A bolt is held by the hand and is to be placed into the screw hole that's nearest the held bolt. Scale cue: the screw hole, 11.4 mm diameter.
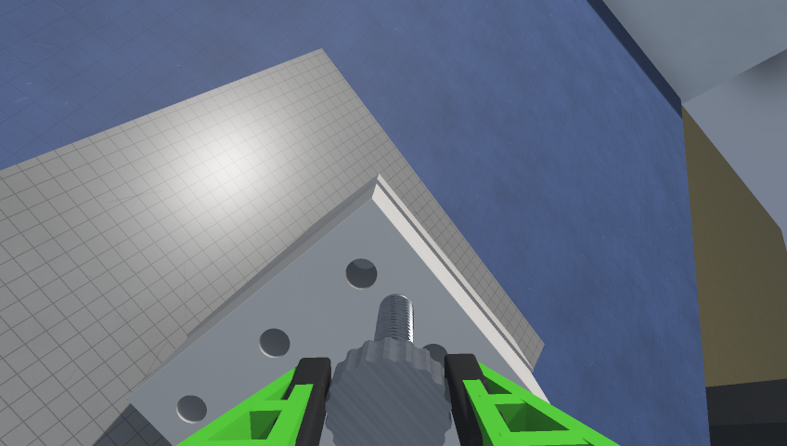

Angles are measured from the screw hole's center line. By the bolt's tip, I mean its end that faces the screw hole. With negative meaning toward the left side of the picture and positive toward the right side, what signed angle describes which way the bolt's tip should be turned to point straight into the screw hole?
-2°

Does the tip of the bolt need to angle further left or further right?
Further left

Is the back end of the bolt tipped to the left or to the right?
left

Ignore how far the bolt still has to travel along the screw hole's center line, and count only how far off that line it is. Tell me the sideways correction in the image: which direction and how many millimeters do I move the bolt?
Left, 12 mm

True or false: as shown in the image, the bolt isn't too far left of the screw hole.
True

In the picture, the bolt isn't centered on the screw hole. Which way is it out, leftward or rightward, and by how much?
Rightward, 12 mm

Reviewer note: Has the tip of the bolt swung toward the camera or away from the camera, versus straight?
The tip has swung 5° toward the camera.

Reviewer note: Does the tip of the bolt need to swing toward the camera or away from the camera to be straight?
The tip needs to swing 5° away from the camera.
